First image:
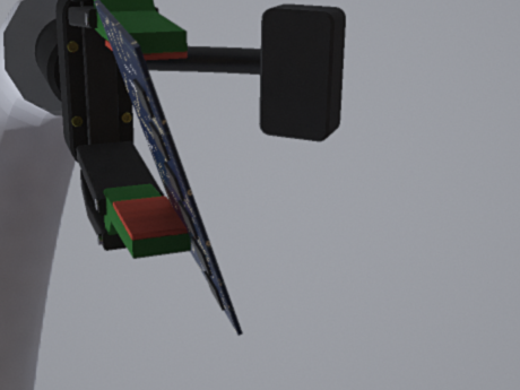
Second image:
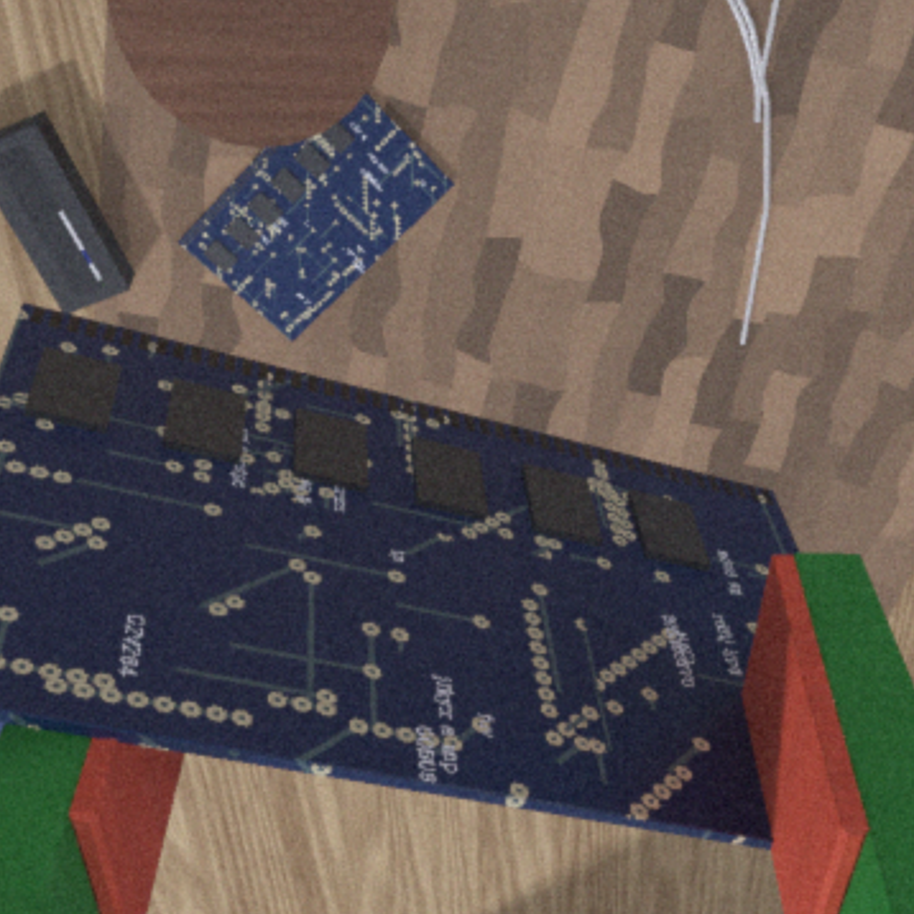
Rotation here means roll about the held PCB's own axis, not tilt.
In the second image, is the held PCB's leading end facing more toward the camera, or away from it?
away
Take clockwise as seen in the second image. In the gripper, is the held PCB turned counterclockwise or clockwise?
clockwise
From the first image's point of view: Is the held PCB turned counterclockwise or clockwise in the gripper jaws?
counterclockwise
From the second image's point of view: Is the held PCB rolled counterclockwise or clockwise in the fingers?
clockwise
